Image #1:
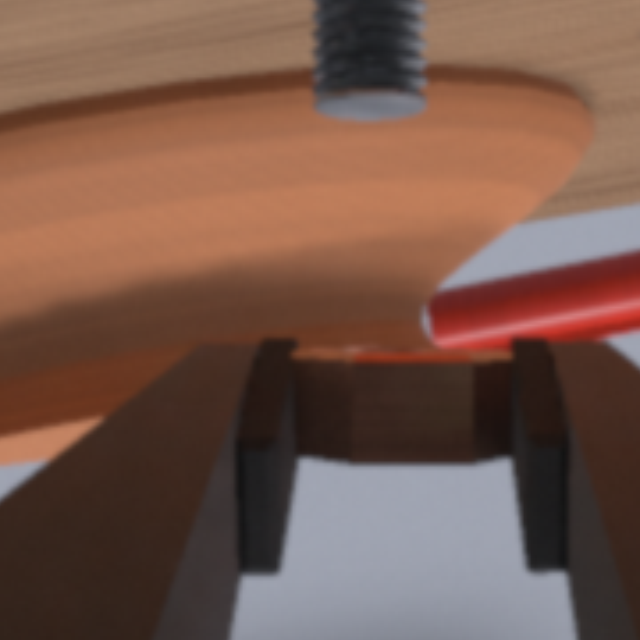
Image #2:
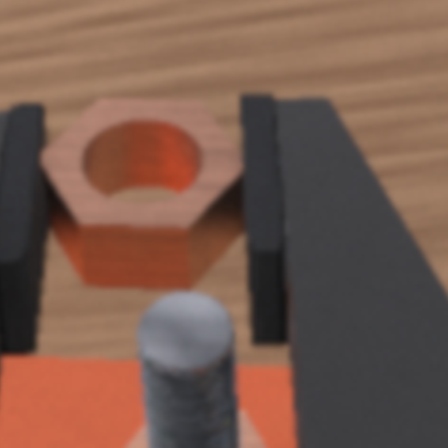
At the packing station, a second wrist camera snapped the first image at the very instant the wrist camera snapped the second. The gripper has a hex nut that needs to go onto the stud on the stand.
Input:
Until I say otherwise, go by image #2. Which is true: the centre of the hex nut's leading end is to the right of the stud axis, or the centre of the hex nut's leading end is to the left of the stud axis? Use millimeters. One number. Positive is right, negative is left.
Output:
-1.8

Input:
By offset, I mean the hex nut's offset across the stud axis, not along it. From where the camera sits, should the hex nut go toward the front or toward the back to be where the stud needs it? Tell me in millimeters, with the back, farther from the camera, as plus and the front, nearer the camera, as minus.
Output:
+1.8 mm

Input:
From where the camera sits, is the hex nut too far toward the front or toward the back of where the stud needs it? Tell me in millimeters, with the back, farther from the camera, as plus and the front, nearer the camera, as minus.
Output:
-1.8 mm

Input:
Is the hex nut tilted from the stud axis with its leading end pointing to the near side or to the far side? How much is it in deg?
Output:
Near side, 7.2°
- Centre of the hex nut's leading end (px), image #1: (404, 350)
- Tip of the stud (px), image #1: (369, 109)
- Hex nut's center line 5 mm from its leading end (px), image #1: (403, 454)
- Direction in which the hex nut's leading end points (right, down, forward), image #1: [0.01, -1.00, 0.04]
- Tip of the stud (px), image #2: (185, 329)
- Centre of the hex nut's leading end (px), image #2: (145, 228)
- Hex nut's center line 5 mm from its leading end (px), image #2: (142, 161)
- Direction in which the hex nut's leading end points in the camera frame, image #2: [0.06, 0.72, 0.69]
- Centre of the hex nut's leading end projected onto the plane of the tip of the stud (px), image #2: (157, 356)
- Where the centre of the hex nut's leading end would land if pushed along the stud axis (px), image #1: (402, 100)

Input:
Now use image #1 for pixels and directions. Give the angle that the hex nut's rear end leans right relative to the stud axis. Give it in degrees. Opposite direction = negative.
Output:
-0.9

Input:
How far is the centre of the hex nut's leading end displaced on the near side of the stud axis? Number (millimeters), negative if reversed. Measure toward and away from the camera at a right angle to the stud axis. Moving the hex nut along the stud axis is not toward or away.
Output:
+1.9
